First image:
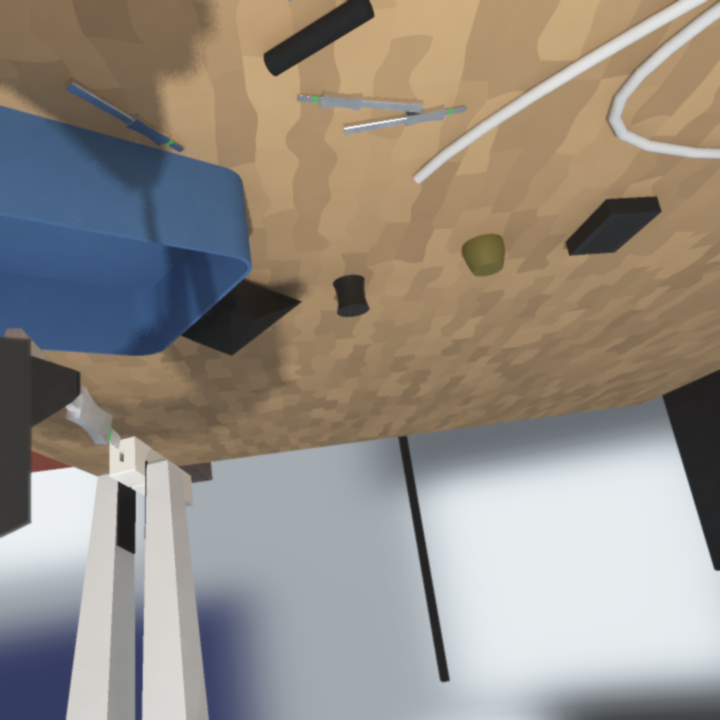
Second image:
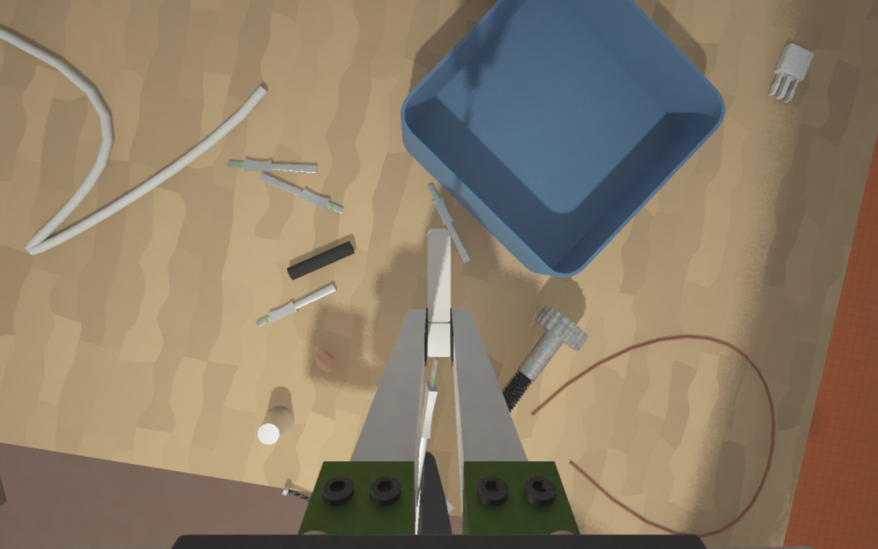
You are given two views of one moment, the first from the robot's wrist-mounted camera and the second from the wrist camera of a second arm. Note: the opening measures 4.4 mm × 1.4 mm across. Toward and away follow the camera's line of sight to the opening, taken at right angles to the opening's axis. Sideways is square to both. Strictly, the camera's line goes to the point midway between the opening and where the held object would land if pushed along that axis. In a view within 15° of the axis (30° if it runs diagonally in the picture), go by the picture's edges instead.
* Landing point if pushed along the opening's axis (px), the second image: (436, 348)
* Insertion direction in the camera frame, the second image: [0.00, -0.97, -0.22]
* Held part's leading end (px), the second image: (436, 358)
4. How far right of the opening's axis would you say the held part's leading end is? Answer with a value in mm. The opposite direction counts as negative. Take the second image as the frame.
-1.1
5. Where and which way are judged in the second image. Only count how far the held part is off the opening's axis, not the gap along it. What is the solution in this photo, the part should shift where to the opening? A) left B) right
B
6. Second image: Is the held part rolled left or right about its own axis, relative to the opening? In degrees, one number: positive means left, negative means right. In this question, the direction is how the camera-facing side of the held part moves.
-10
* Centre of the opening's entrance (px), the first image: (121, 455)
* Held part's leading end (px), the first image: (118, 443)
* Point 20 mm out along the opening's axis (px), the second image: (439, 398)
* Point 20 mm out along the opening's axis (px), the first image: (86, 433)
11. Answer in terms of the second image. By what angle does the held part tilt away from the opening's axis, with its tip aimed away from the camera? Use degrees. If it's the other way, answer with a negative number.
1
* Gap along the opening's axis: 3.9 mm
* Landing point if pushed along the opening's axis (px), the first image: (124, 447)
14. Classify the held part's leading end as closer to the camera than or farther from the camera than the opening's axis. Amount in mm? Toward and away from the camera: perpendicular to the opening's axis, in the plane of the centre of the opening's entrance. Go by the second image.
Farther, 2.3 mm
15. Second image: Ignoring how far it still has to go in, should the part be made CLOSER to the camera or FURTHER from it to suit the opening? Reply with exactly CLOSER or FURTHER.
CLOSER
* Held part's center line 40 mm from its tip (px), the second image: (421, 449)
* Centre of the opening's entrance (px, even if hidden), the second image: (439, 351)
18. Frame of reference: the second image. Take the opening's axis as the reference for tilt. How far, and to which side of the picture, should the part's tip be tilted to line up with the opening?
9° to the left
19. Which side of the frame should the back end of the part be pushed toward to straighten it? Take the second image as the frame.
Right
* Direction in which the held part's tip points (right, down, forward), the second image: [0.15, -0.97, -0.20]
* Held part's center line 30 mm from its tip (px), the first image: (78, 405)
